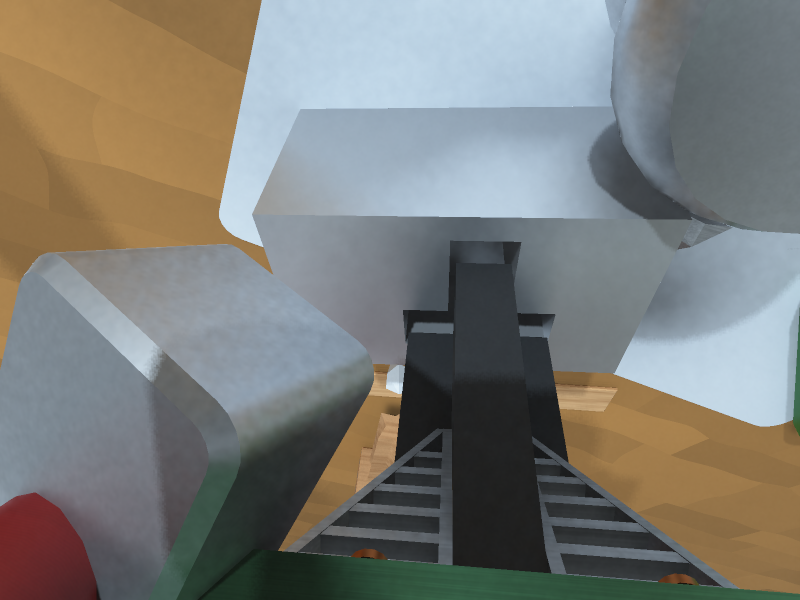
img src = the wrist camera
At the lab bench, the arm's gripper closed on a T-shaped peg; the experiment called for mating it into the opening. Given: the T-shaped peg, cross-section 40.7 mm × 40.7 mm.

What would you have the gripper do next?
Tilt the T-shaped peg's rear end 5° away from the camera, pivoting on its tip. Shift the T-shaped peg 5 mm toward the camera. Then slide it straight in.
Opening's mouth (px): (479, 299)
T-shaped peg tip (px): (478, 315)
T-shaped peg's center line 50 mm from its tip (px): (484, 483)
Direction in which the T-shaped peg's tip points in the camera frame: [0.09, -0.68, 0.72]
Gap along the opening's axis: 2 mm
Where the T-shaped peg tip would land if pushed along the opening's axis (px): (478, 310)
